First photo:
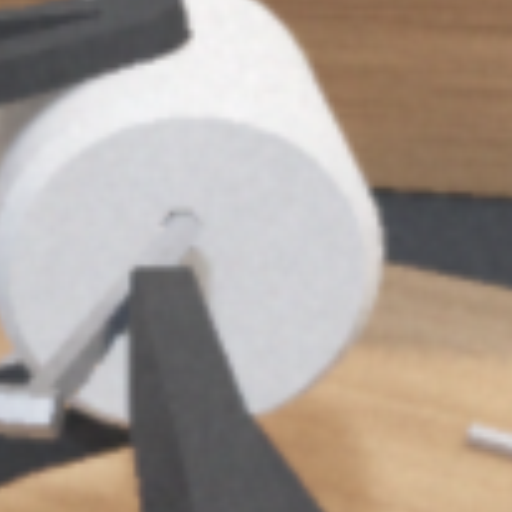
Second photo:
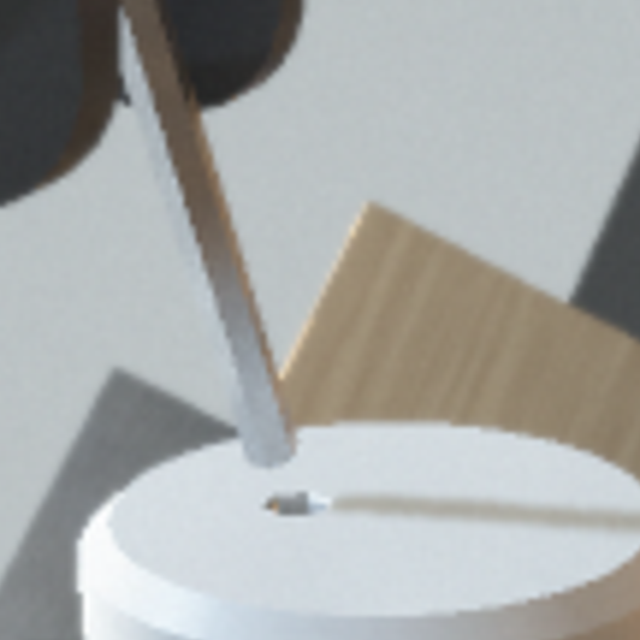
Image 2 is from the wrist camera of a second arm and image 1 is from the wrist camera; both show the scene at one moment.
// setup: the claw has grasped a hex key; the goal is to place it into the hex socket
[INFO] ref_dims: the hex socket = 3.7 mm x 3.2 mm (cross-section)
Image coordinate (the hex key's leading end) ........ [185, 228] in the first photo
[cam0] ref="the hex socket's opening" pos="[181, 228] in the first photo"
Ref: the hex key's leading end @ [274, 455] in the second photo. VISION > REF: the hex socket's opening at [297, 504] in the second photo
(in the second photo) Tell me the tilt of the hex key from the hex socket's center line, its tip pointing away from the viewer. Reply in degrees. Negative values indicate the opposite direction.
16.6
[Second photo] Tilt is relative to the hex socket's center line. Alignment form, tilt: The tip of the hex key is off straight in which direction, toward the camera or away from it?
The tip is off straight by 16.6° away from the camera.
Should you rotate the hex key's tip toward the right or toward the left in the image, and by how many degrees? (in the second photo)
Toward the left, 12.6°
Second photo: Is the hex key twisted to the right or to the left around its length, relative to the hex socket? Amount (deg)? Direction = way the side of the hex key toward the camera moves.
Unclear from this view: probably between 2.0° left and 30.0° right. A closer look or another angle would help.
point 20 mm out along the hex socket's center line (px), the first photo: [205, 332]
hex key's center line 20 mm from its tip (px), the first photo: [125, 301]
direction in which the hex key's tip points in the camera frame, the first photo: [0.39, -0.24, 0.89]
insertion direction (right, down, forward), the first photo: [0.06, -0.38, 0.93]
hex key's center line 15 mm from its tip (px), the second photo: [208, 243]
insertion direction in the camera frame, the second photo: [0.01, 0.93, 0.37]
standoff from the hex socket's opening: 3.1 mm
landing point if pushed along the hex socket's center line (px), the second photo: [275, 502]
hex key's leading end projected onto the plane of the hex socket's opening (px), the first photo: [181, 214]
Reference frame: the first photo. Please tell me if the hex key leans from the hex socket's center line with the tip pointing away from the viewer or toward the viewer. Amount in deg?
11.8° away
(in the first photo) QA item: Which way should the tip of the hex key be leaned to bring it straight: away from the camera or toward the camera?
The tip should be leaned 11.8° toward the camera.
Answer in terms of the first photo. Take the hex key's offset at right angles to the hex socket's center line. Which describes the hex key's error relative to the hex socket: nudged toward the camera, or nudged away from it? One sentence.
It's nudged toward the camera.
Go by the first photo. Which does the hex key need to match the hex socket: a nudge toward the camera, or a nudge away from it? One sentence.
It needs a nudge away from the camera.
